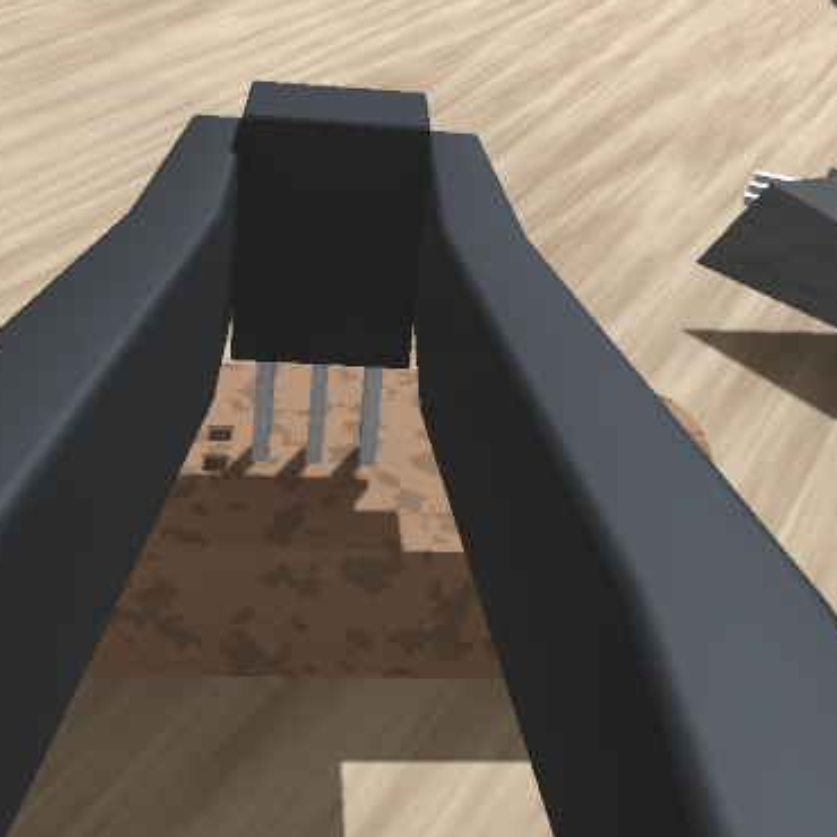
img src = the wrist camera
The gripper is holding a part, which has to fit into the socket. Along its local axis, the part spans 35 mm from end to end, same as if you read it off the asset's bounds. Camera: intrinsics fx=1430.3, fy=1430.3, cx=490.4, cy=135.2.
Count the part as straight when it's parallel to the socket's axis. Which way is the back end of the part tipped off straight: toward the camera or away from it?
The back end is tipped away from the camera.
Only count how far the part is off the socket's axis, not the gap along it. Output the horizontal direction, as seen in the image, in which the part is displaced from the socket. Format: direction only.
right
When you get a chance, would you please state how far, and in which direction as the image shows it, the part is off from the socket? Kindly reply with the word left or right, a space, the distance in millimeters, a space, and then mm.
right 14.5 mm
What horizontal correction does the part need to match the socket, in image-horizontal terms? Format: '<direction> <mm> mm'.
left 14.5 mm
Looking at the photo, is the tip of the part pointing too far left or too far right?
It's pointing too far left.
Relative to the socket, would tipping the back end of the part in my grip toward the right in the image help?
No
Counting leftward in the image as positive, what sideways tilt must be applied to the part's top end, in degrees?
2°
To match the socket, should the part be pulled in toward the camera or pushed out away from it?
Pushed out
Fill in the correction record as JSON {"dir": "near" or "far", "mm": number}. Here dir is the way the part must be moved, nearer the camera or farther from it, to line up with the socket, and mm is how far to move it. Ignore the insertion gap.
{"dir": "far", "mm": 2.8}
